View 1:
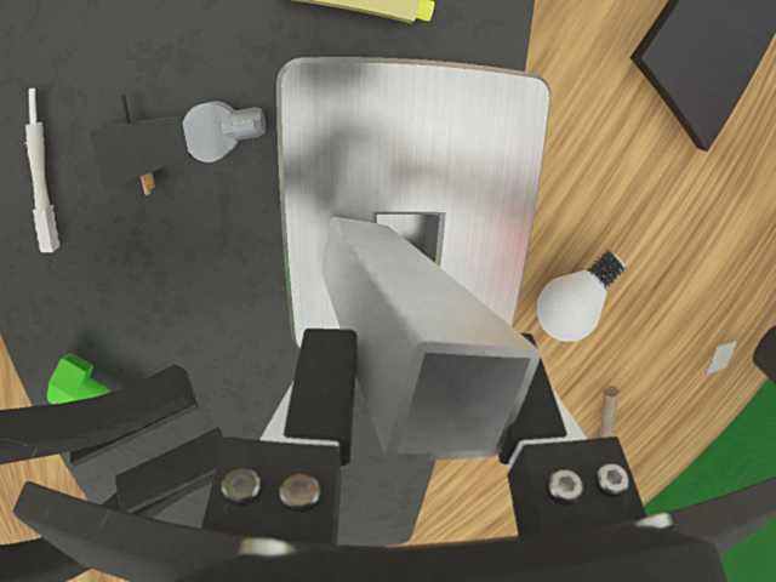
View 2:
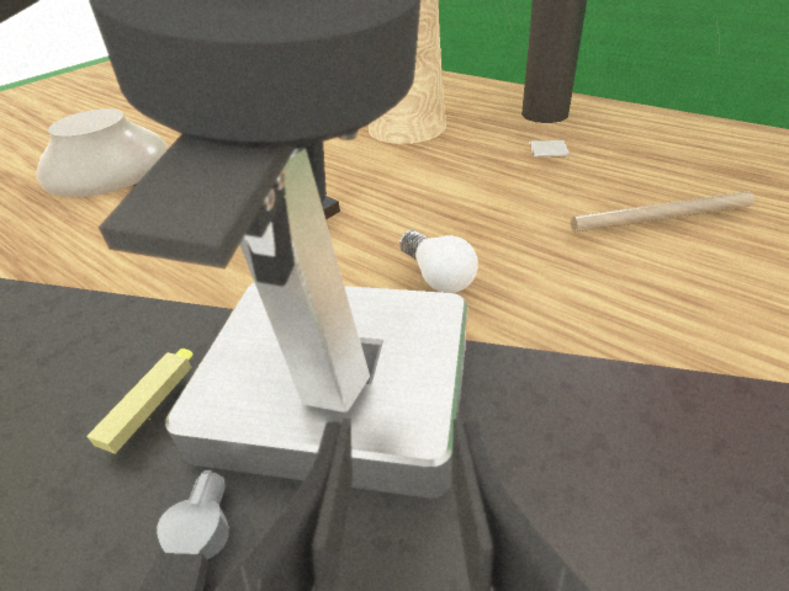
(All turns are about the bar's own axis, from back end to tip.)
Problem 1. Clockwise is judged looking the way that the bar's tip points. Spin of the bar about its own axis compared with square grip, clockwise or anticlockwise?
Clockwise
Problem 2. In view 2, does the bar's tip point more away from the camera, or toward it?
Away
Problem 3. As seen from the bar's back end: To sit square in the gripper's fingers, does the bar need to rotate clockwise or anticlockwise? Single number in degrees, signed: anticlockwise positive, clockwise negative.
+10
